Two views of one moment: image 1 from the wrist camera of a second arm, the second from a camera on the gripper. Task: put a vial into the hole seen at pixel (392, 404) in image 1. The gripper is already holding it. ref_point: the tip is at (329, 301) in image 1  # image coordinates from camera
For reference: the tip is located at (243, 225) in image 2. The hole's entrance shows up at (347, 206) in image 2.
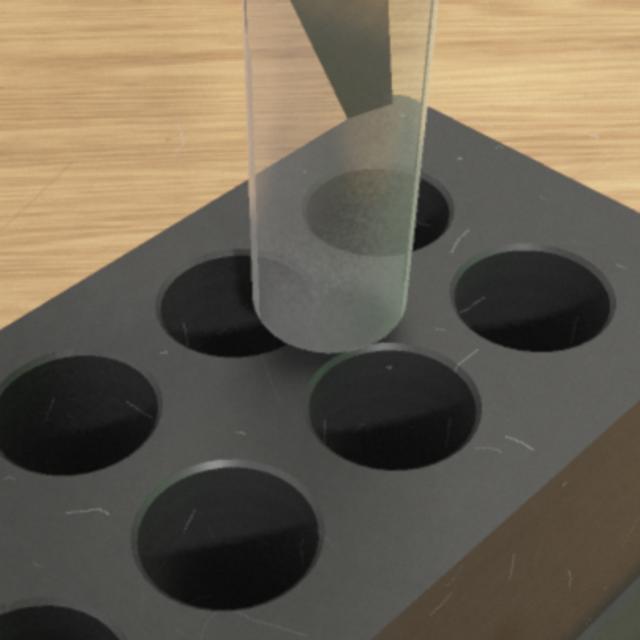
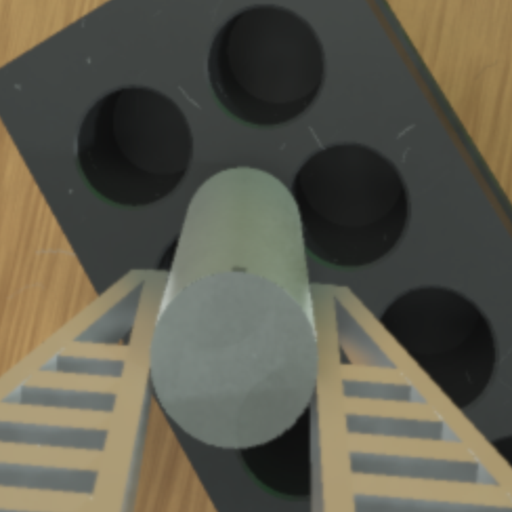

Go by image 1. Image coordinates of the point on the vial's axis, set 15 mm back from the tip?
(333, 198)
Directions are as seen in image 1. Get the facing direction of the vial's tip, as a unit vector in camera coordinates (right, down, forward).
[0.00, 0.58, 0.81]
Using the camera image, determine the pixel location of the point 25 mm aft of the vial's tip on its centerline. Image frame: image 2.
(240, 270)
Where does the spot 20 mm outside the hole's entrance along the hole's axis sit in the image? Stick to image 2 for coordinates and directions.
(344, 238)
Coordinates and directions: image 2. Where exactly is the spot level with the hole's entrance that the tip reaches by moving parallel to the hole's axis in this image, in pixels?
(244, 222)
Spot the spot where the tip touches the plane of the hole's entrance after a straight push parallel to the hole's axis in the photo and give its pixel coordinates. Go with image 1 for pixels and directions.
(329, 313)
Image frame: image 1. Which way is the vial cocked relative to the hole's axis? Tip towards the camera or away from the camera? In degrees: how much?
5° away
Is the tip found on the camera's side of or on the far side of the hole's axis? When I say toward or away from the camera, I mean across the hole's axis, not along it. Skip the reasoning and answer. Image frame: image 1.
far side
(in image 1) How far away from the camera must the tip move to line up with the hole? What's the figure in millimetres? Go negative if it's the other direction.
-14.0
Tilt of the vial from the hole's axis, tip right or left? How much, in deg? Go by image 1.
2° left
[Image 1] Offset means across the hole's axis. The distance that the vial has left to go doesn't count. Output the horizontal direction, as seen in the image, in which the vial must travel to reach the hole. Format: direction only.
right
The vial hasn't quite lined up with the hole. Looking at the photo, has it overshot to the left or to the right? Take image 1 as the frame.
It has overshot to the left.
